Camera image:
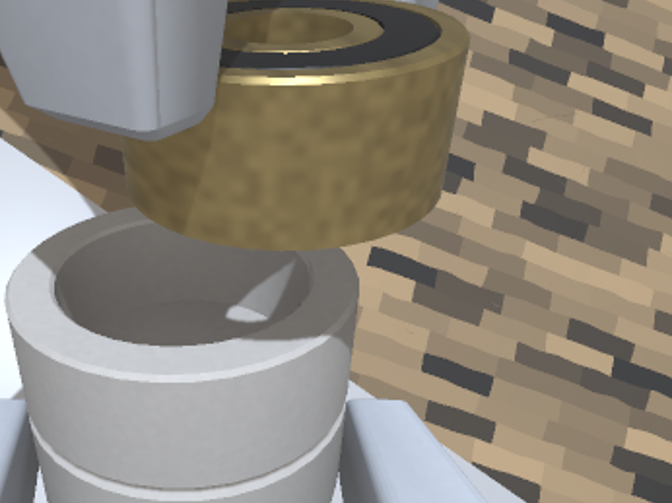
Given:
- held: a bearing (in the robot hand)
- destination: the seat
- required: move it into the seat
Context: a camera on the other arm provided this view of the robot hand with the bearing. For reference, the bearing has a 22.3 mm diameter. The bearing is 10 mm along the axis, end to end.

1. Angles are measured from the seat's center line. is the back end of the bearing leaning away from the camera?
no
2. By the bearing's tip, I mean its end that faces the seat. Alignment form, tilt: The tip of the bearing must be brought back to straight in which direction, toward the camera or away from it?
The tip must be brought back 2° toward the camera.
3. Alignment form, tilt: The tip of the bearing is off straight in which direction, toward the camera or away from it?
The tip is off straight by 2° away from the camera.
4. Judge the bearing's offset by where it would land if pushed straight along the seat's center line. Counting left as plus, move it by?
7.9 mm
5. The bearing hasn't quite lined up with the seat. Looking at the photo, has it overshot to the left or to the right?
It has overshot to the right.
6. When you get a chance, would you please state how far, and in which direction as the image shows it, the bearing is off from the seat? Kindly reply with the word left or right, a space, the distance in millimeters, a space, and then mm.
right 7.9 mm
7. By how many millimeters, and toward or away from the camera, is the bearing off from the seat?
5.7 mm toward the camera.
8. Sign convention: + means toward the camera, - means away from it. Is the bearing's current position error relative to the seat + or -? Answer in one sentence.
The error is +.
